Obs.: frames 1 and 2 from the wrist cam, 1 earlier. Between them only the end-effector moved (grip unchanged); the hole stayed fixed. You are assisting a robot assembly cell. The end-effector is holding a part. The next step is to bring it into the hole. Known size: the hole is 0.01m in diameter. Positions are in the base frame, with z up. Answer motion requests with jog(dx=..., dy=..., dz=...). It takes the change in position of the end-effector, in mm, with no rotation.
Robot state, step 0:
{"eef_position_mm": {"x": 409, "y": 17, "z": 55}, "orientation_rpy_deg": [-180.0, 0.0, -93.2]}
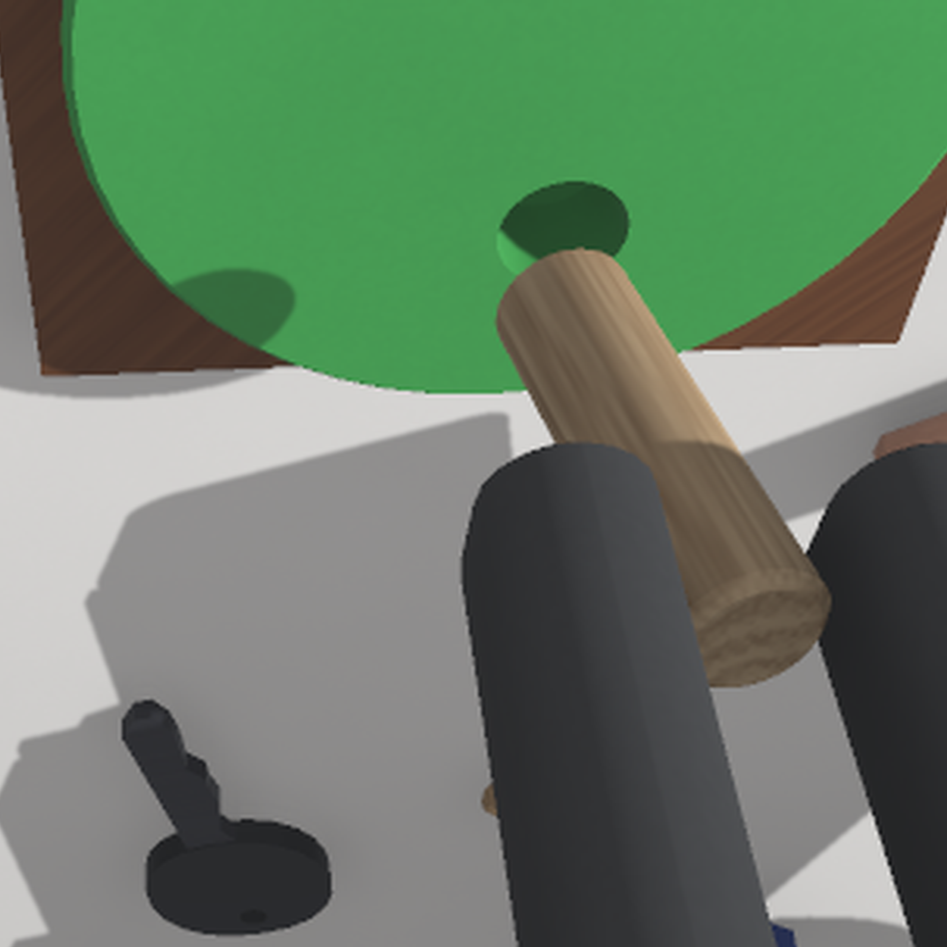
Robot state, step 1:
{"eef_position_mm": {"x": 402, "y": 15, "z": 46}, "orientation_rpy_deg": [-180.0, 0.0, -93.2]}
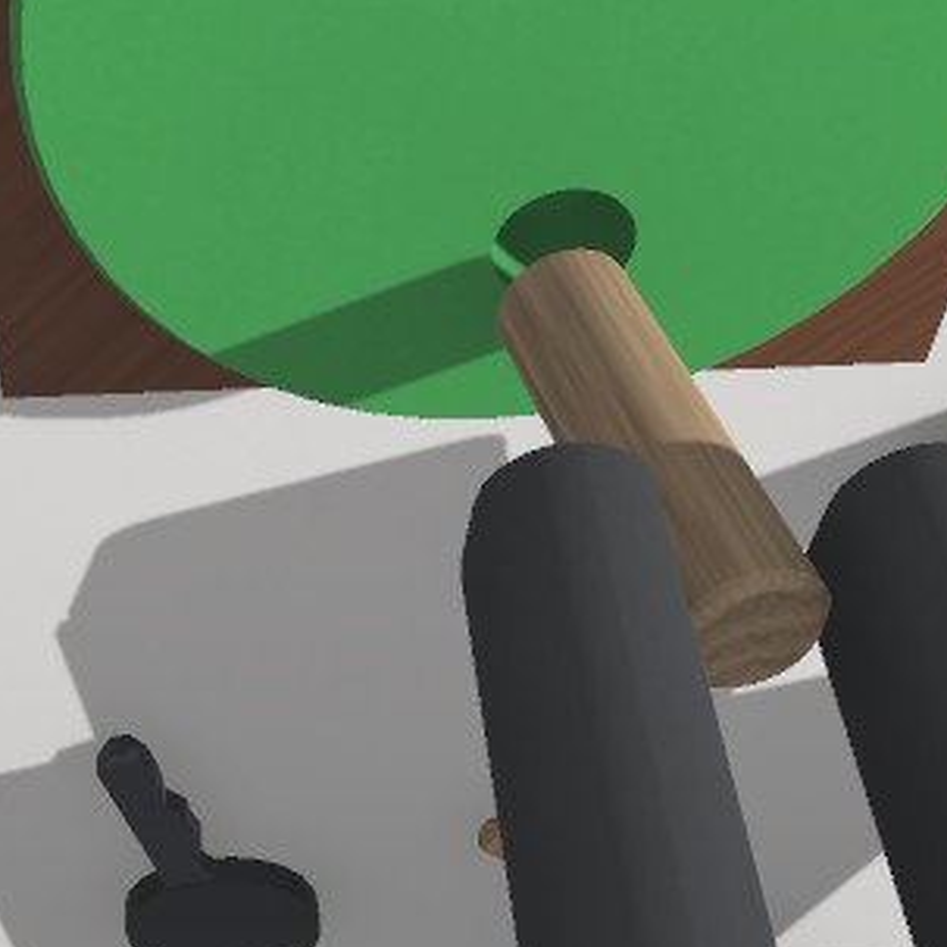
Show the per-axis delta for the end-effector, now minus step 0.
{"x": -7, "y": -2, "z": -9}
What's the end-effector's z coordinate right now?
46 mm
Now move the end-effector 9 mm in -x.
jog(dx=-9, dy=0, dz=0)
